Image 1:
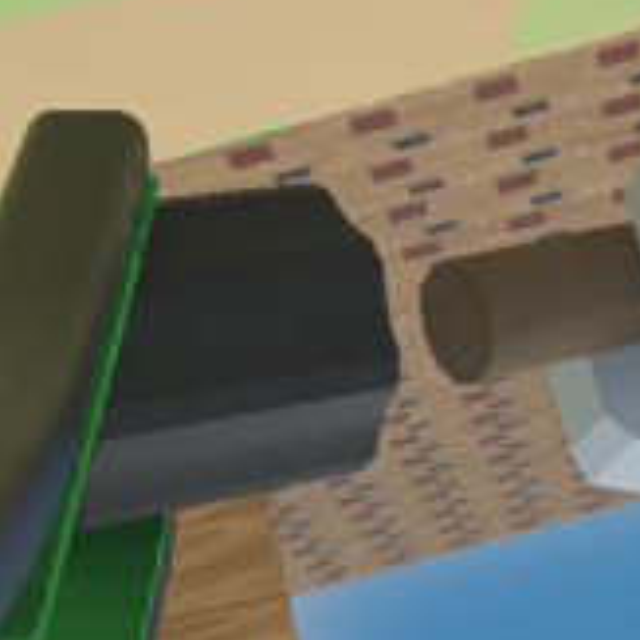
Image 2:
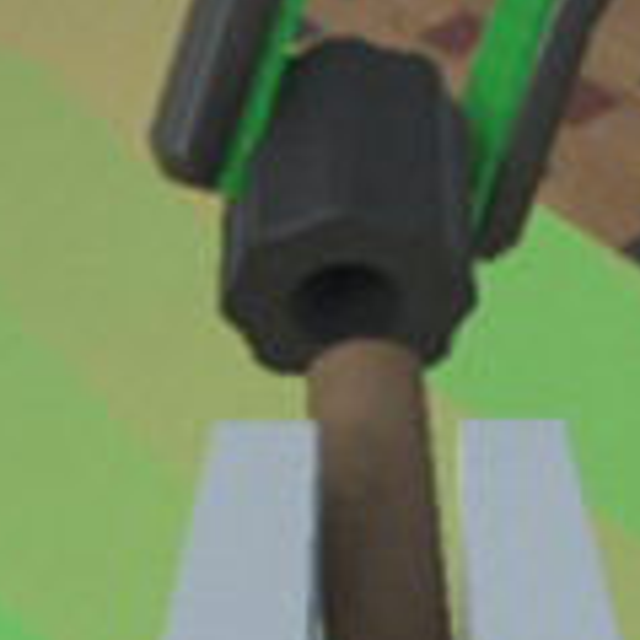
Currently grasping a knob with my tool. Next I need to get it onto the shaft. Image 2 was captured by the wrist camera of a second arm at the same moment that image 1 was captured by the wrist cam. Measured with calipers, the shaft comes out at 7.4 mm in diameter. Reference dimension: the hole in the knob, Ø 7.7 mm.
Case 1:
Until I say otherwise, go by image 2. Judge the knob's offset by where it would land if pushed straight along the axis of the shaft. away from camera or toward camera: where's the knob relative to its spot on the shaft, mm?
away from camera, 1.7 mm

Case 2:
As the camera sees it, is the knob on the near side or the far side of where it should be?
the far side

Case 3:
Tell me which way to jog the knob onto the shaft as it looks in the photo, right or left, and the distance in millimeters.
Right, 0.7 millimeters

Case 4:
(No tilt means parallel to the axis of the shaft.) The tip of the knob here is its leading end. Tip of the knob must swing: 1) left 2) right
2

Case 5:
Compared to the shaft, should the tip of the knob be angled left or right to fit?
Right.

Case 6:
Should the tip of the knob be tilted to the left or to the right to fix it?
The tip should be tilted to the right.

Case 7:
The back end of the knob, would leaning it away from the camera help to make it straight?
No

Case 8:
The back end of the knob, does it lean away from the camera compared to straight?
Yes

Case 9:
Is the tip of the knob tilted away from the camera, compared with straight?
No
